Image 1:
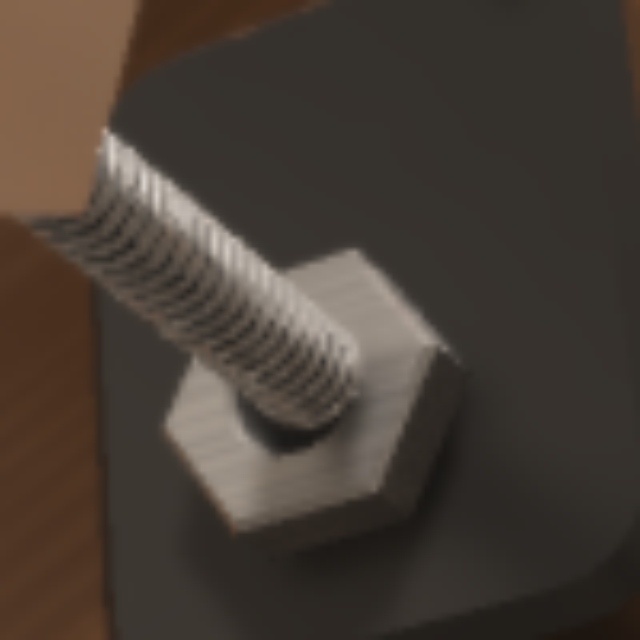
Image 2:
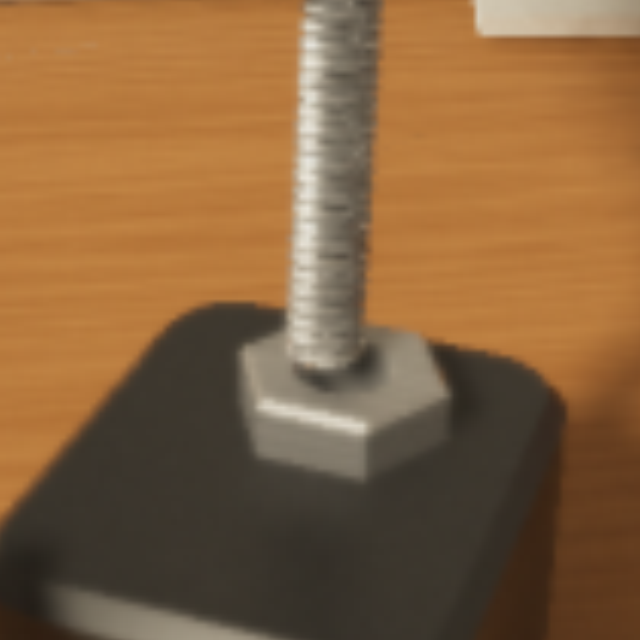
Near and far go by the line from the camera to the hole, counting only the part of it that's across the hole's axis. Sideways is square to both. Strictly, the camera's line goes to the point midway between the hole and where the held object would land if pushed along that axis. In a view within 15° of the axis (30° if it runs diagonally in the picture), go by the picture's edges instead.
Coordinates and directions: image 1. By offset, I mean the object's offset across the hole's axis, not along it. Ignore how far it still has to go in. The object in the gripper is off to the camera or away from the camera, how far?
To the camera, 1.2 mm.

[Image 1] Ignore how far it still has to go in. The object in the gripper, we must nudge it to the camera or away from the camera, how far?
Away from the camera, 1.2 mm.

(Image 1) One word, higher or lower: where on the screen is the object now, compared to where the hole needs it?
higher
